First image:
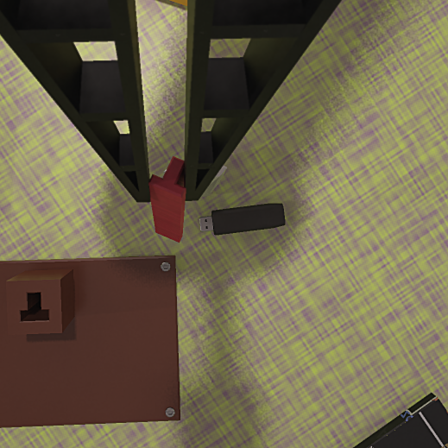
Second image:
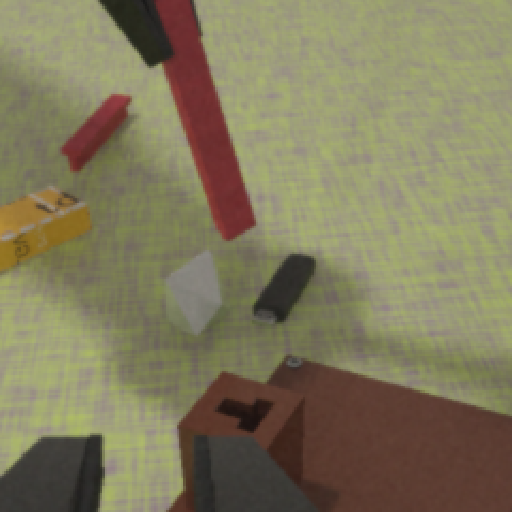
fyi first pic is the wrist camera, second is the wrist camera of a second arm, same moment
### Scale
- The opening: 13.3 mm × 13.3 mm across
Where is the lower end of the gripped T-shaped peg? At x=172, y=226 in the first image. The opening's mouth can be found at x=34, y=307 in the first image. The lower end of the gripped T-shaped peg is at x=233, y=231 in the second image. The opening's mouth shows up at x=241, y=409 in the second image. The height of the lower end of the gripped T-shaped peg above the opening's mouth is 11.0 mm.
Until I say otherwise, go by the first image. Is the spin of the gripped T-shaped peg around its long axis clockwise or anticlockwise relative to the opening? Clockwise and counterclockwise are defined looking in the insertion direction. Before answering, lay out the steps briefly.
Across its leading end, its midline runs from x=162, y=221 to x=183, y=230
Matched to the opening, that would run from x=161, y=226 to x=184, y=226
So it's rolled about 26° clockwise
=> Clockwise

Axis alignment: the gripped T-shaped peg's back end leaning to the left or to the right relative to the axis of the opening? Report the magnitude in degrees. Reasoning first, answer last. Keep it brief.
Leading end at x=172, y=226
50 mm back along its center line: x=172, y=193
If it were straight, that would be at x=174, y=235
The difference has a component of 1.5 px to the left
At about 2.83 px/mm, that's 1.5 / 2.83 = 0.5 mm
Its back end leans asin(0.5 / 50) = 1° that way, so its leading end points to the right
=> Left, 1°

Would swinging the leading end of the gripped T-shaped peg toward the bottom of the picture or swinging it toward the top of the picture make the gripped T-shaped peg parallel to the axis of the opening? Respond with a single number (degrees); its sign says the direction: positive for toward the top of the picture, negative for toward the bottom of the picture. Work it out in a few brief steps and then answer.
Leading end at x=172, y=226
50 mm back along its center line: x=172, y=193
If it were straight, that would be at x=174, y=235
The difference has a component of 41.8 px toward the top of the picture
At about 2.82 px/mm, that's 41.8 / 2.82 = 14.8 mm
Its back end leans asin(14.8 / 50) = 17° that way, so its leading end points toward the bottom of the picture
=> 17

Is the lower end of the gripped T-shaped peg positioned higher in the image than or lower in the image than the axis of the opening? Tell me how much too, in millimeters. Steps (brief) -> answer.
Leading end at x=172, y=226, opening at x=34, y=307
Gap along the axis ≈ 11.0 mm
Pushed straight in, it lands at x=172, y=224
Its miss has a component of 81.7 px toward the top of the picture
Scale that way ≈ 2.11 px/mm
Offset = 81.7 / 2.11 = 38.7 mm
=> Higher, 38.7 mm
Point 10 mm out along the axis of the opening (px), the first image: x=28, y=312
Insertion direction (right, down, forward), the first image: [-0.03, -0.02, 1.00]
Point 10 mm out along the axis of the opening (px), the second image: x=240, y=380
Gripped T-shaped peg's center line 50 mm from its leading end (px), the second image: x=182, y=72
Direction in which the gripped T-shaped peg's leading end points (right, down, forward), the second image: [0.31, 0.77, 0.55]
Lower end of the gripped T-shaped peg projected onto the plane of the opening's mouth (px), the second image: x=234, y=261

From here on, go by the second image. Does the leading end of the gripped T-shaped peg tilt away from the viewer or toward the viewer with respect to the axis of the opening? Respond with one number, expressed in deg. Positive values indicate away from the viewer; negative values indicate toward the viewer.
-8
